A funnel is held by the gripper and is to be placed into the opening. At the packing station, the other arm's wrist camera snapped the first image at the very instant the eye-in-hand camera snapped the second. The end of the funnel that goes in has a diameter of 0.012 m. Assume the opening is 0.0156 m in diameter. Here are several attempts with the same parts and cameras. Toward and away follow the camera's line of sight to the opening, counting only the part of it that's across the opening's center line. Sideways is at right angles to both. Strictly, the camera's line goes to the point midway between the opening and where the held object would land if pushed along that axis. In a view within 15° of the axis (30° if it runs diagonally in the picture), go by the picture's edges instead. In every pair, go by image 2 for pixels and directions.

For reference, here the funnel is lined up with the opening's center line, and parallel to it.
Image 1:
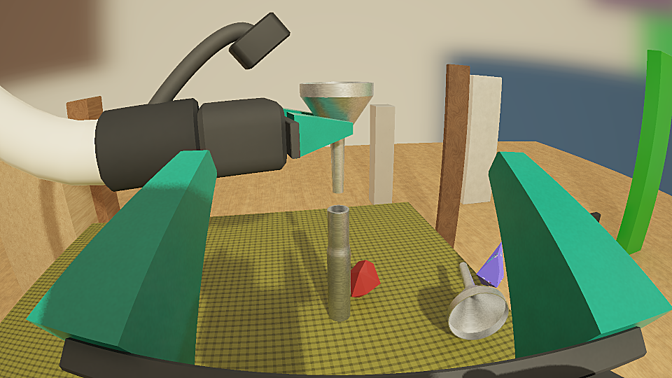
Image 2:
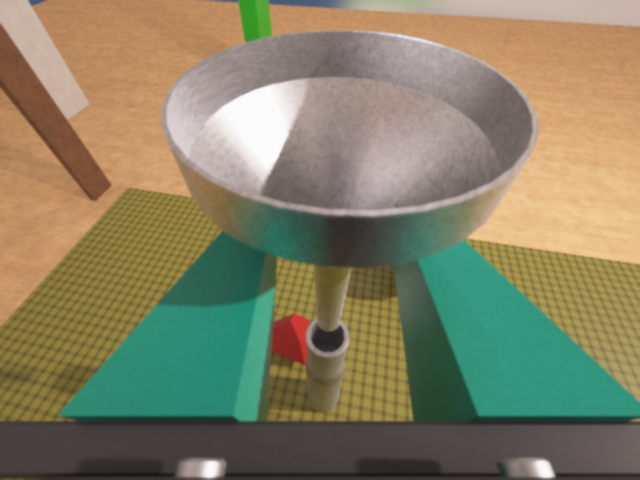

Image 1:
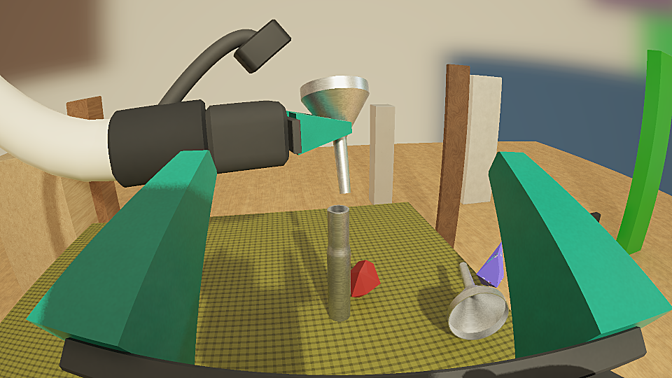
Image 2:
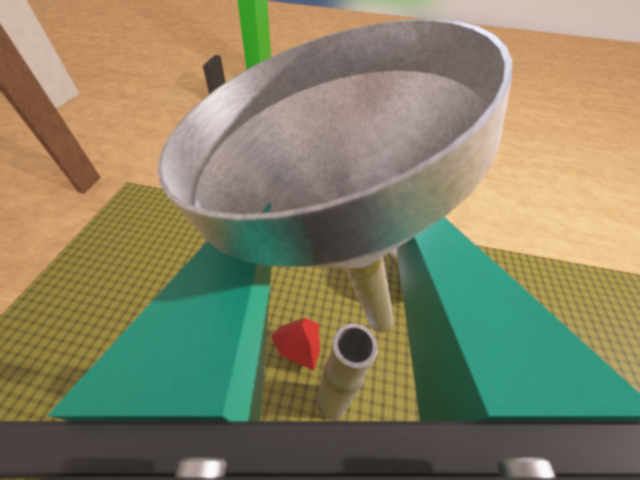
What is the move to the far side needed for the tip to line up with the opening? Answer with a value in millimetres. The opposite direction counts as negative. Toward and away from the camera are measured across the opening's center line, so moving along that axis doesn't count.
-7
